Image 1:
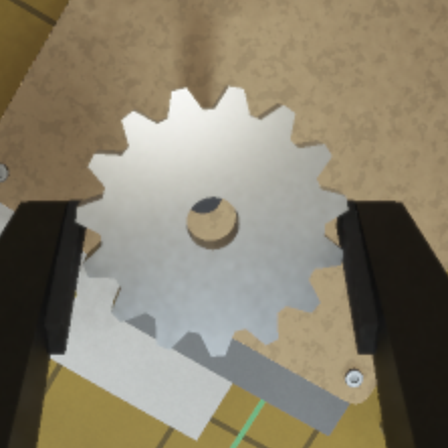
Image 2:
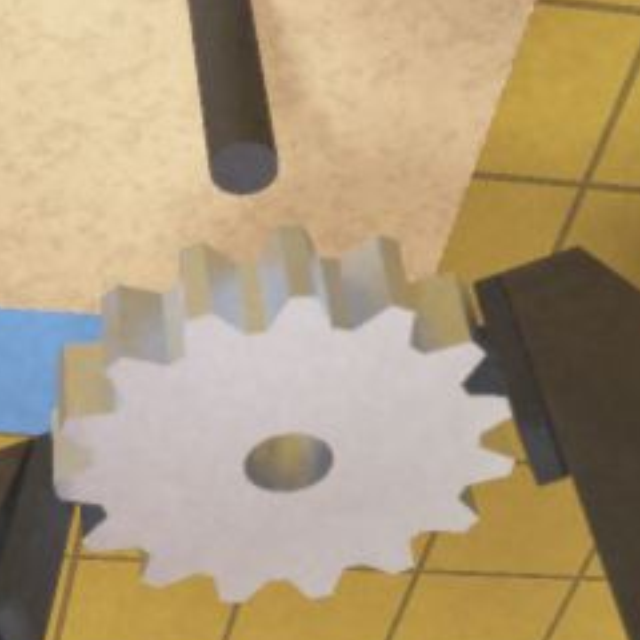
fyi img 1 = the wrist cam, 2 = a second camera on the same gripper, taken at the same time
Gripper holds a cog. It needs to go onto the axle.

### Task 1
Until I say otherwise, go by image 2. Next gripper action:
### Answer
It's lined up and straight, so push it straight on.
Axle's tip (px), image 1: [203, 194]
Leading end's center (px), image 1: [210, 215]
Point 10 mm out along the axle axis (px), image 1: [205, 201]
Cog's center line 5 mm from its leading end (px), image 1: [212, 220]
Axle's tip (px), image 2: [244, 169]
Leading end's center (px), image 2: [277, 391]
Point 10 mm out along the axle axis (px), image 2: [254, 240]
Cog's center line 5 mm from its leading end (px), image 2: [284, 436]
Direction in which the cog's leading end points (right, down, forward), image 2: [-0.11, -0.69, 0.72]
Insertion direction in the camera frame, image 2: [-0.11, -0.69, 0.72]
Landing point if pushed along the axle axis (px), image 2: [245, 171]
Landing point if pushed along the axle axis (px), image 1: [203, 192]
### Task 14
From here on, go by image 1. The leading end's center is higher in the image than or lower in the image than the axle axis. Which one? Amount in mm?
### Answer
Higher, 0.3 mm
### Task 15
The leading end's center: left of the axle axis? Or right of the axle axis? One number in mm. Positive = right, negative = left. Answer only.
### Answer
0.0
